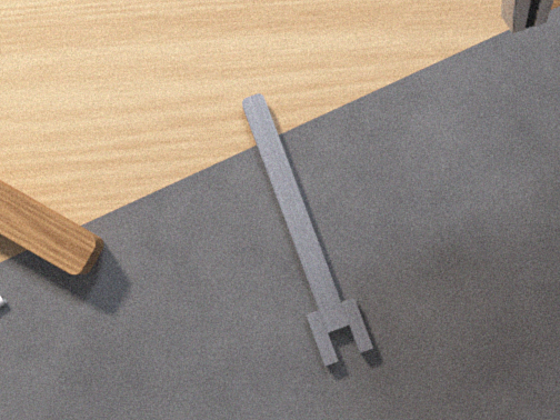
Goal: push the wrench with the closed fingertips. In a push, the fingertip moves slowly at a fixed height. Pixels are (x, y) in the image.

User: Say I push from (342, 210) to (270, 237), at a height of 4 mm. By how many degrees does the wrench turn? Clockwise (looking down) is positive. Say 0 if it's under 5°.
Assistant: -22
